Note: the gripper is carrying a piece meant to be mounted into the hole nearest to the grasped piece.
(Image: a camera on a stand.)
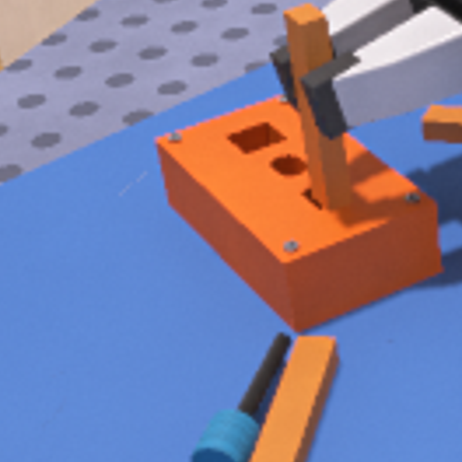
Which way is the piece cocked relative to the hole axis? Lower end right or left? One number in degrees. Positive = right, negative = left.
1

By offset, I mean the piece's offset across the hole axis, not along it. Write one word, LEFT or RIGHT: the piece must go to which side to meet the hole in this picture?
LEFT

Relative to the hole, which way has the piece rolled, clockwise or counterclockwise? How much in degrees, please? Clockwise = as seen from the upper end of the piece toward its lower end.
Hard to tell from this view: somewhere between 30° clockwise and 13° counterclockwise. A closer look or another angle would help.

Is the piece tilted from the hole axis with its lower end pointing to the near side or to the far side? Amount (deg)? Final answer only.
1° to the near side

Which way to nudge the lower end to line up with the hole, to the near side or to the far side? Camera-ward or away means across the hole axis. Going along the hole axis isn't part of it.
Far side

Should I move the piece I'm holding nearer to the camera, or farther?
I should move it farther.
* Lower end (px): [332, 199]
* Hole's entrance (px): [323, 195]
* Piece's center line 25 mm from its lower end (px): [322, 130]
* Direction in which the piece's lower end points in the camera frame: [0.09, 0.80, 0.59]
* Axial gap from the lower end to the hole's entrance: 0.3 mm
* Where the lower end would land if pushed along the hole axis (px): [332, 200]
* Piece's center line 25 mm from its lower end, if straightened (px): [323, 130]
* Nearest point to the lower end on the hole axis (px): [323, 194]
